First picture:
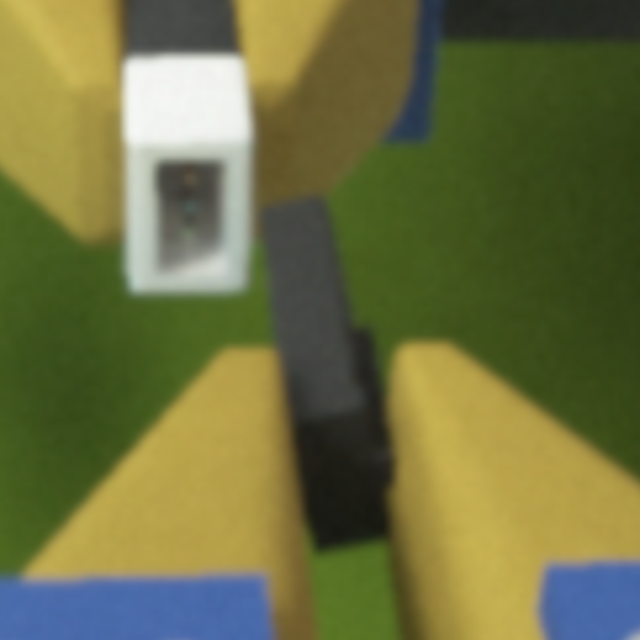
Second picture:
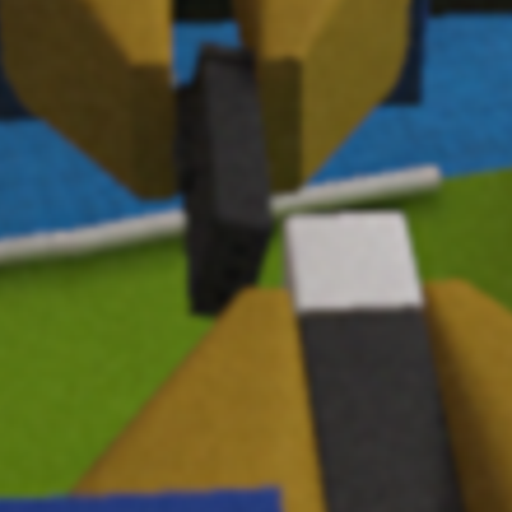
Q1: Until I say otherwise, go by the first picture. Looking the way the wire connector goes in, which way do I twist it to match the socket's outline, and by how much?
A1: Clockwise, 14°
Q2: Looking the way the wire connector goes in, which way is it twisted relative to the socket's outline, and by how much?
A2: Counterclockwise, 14°
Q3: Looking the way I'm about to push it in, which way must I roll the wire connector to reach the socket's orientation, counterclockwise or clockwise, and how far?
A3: Clockwise, 14°.
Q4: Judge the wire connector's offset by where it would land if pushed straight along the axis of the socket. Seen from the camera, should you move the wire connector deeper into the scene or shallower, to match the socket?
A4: Shallower
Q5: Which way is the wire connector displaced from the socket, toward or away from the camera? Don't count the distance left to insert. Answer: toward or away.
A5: away
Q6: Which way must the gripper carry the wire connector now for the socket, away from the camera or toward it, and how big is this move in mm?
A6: Toward the camera, 2 mm.
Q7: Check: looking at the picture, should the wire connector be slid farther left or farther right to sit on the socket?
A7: Farther left
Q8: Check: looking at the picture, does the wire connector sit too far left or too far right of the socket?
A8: Too far right
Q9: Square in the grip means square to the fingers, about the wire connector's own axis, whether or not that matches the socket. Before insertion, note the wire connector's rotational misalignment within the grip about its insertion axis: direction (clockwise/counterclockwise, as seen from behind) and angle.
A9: Counterclockwise, 14°
